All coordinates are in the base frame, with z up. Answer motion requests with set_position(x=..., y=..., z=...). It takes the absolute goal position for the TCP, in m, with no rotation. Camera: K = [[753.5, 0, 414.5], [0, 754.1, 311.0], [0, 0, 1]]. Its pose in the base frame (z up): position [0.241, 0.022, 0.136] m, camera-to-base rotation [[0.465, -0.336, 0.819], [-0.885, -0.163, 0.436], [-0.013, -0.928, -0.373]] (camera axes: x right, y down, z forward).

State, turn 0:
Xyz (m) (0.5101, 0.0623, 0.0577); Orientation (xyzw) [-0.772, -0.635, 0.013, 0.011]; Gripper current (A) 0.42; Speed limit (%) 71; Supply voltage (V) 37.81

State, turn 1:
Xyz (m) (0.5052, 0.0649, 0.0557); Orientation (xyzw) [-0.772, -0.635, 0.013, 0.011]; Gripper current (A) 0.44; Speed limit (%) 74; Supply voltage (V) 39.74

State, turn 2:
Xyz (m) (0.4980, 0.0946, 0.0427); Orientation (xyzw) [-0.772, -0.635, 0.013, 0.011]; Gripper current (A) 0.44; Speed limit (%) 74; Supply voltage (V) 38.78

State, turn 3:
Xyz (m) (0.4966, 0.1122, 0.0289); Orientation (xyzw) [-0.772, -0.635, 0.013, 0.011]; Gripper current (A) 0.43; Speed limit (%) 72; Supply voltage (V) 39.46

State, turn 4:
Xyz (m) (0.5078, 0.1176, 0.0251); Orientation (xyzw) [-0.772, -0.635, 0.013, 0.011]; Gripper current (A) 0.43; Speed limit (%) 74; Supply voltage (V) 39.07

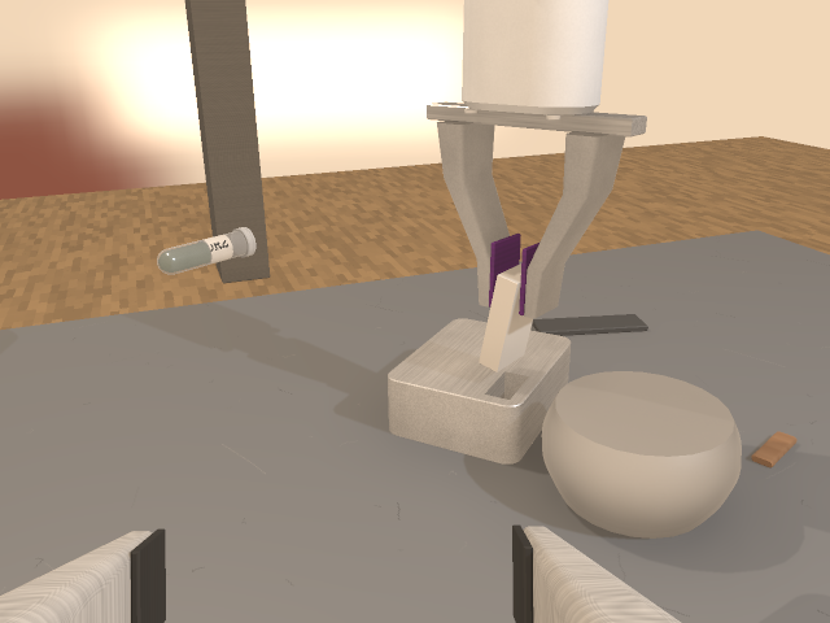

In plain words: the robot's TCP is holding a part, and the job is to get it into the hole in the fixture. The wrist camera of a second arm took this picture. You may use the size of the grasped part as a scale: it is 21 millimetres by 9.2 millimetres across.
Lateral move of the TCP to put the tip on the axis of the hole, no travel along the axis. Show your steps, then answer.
Now at (0.5078, 0.1176, 0.0251)
Move by (-0.0061, -0.0051, 0.0000)
x: 0.5078 - 0.0061 = 0.5017
y: 0.1176 - 0.0051 = 0.1125
z: 0.0251 + 0.0000 = 0.0251
Answer: set_position(x=0.5017, y=0.1125, z=0.0251)
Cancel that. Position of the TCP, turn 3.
(0.4966, 0.1122, 0.0289)
